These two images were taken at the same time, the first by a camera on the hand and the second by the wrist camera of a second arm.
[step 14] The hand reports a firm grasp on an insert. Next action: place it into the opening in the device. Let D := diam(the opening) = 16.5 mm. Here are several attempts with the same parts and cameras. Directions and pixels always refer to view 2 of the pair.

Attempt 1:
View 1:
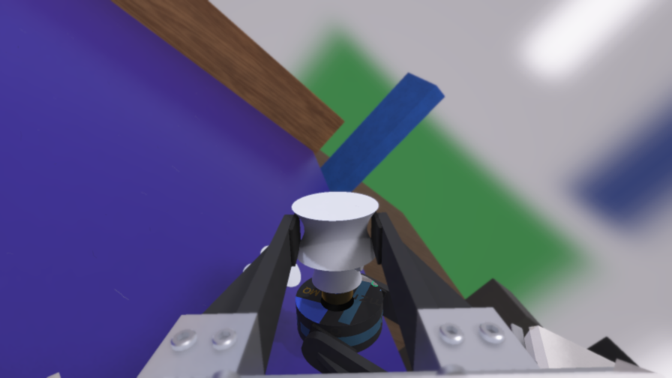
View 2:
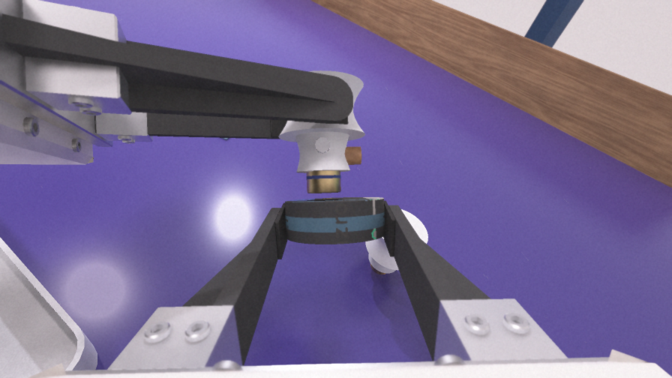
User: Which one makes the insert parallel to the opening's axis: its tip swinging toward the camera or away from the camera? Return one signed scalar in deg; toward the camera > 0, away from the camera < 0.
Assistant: 0
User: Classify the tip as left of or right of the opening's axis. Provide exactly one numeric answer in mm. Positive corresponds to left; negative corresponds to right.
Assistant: 0

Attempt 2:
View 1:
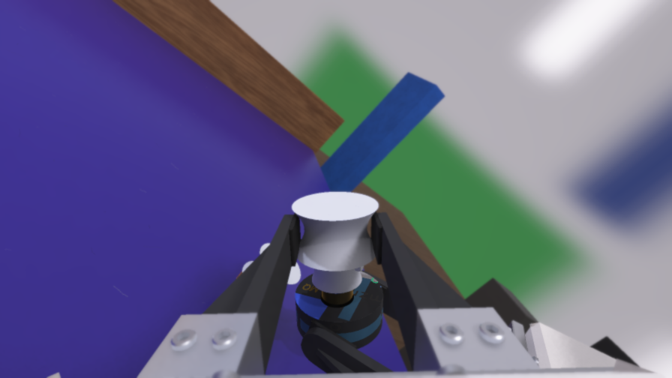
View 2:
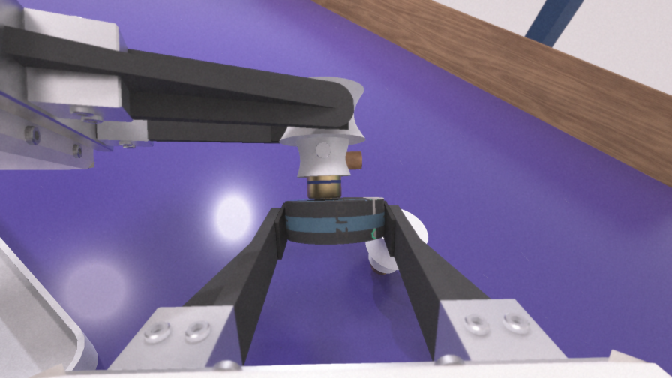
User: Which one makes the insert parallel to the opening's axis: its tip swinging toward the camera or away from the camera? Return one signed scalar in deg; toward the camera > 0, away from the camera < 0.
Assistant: 0
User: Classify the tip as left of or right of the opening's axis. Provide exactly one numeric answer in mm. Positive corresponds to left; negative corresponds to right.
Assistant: 0

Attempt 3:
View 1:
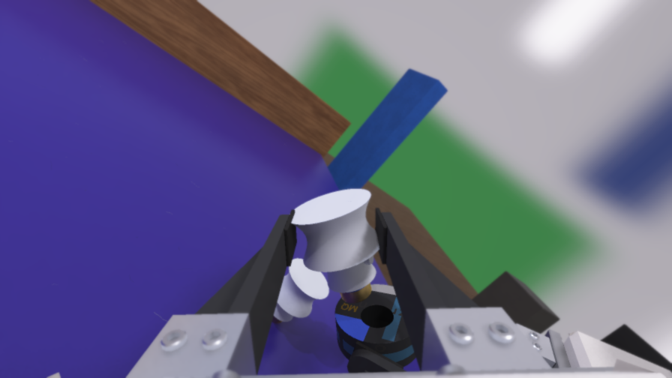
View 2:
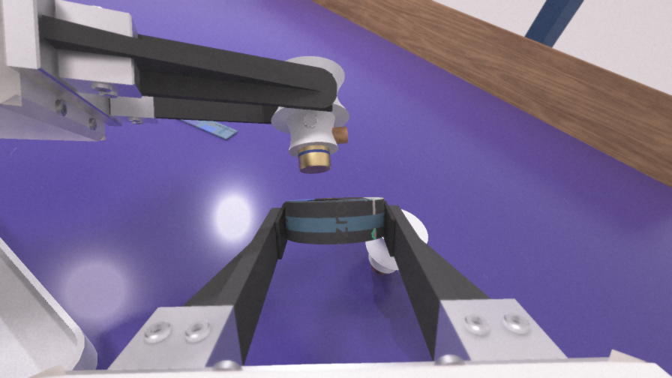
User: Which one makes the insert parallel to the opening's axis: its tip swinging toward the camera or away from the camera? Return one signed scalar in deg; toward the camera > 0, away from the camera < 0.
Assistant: -12
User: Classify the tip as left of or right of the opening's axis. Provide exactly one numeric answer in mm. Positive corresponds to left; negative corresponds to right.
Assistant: 4

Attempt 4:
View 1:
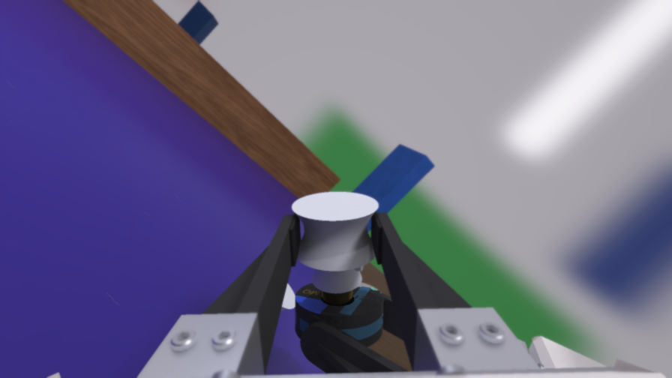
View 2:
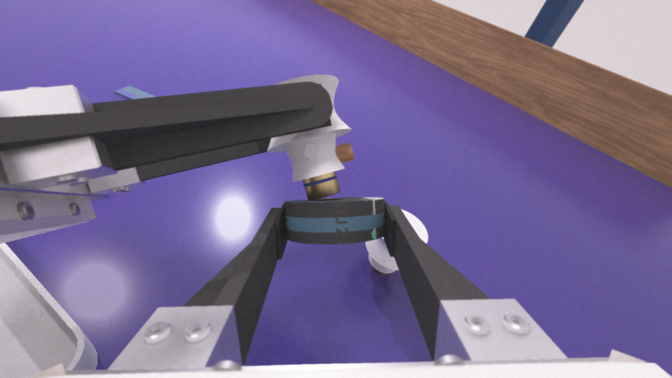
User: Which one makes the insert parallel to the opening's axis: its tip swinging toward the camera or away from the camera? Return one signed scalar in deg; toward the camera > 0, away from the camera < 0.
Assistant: 3
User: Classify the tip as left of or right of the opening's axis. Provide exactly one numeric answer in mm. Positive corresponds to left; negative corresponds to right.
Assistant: 0

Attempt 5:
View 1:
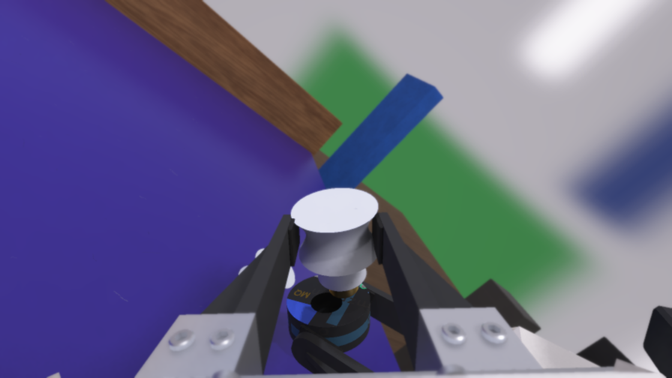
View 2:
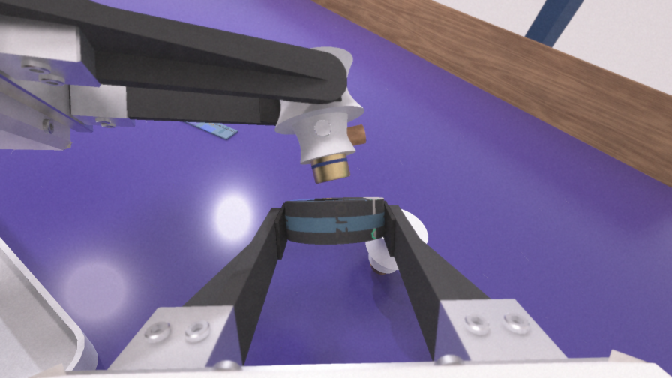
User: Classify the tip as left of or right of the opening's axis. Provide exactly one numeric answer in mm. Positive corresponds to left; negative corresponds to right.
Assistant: -4
